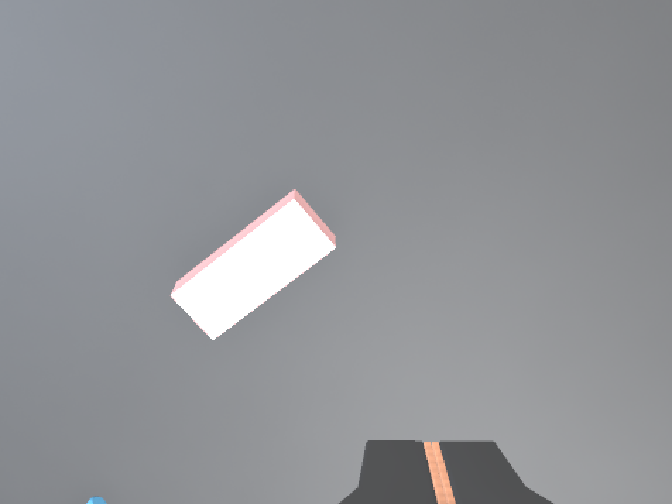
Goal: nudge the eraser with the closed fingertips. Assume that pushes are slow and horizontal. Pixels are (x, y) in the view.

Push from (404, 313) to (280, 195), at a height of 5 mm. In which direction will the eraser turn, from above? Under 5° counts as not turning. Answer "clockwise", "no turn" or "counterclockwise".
counterclockwise
